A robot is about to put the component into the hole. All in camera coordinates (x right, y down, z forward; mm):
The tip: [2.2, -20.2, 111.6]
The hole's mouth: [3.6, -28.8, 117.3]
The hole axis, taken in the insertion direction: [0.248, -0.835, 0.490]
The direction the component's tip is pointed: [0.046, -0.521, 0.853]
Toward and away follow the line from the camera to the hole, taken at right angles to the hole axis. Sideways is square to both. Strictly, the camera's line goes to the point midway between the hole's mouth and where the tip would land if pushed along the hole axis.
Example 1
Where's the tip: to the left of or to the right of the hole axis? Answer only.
right

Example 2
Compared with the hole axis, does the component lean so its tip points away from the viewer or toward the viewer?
away

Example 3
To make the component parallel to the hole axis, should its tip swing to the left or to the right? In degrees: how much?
5° right

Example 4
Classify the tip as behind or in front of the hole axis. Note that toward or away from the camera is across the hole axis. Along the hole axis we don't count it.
in front
